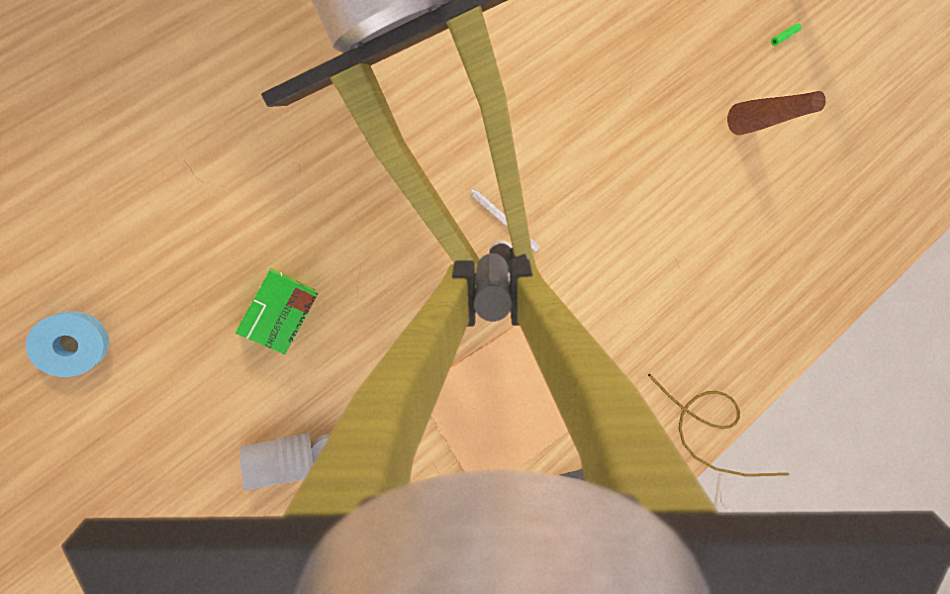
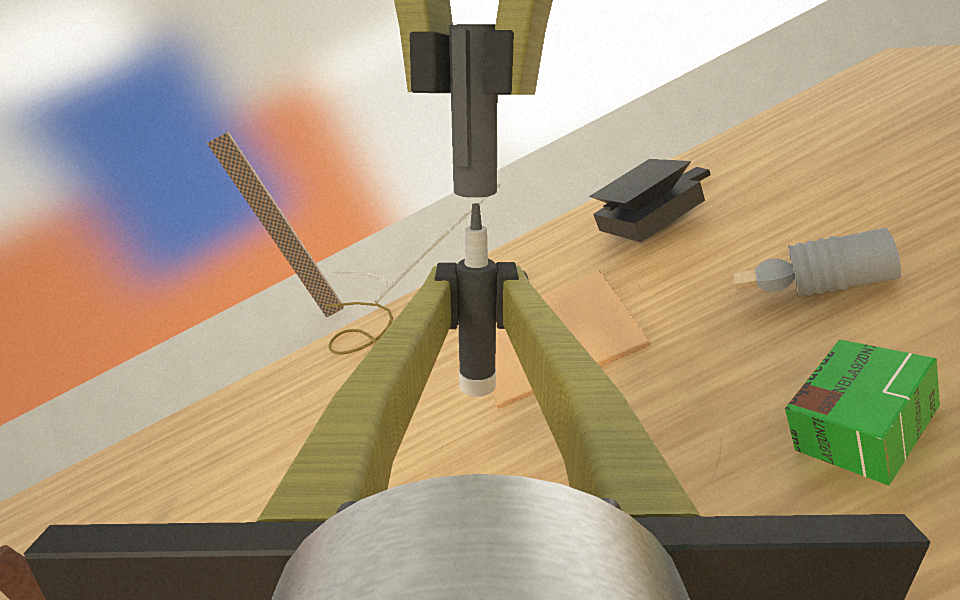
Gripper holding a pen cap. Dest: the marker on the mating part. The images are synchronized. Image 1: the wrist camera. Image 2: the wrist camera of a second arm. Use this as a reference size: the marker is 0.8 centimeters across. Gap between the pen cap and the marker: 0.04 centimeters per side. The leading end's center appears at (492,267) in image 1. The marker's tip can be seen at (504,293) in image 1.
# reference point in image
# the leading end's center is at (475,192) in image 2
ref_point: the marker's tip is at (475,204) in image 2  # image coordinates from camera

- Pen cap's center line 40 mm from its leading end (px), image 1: (492,301)
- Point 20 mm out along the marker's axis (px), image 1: (505,309)
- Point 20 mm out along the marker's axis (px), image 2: (475,140)
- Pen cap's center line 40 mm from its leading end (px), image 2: (473,39)
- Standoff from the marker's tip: 7.5 mm
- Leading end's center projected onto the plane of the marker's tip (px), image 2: (475,217)
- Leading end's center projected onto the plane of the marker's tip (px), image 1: (491,262)
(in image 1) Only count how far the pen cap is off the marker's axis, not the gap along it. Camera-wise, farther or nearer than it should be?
Nearer
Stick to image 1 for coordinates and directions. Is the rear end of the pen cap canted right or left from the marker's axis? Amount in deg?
0 degrees
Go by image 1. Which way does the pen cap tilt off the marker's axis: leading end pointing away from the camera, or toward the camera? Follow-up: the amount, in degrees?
0 degrees
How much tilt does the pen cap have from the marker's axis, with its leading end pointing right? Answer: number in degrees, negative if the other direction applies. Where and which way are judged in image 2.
0
